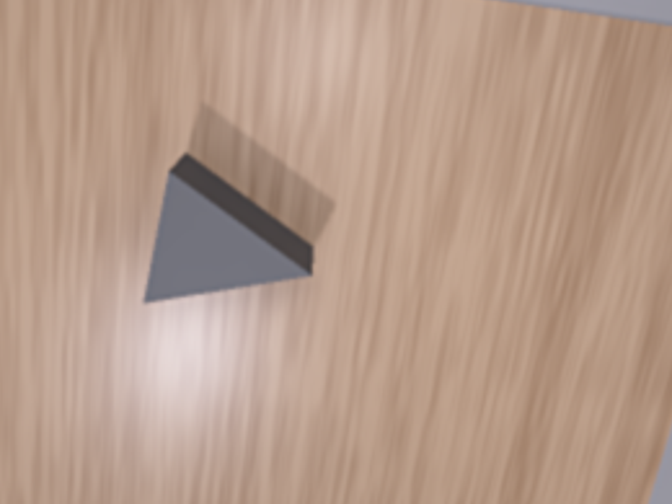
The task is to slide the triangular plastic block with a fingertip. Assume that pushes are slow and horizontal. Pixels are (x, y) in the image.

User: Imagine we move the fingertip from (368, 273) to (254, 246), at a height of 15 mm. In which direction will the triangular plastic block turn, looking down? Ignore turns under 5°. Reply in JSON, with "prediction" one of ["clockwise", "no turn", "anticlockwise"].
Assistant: {"prediction": "no turn"}
